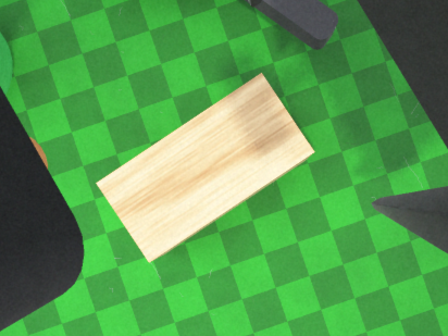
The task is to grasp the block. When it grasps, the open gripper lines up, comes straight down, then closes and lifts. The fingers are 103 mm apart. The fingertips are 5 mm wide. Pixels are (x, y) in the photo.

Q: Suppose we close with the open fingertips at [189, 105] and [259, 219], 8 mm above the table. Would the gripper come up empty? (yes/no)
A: no
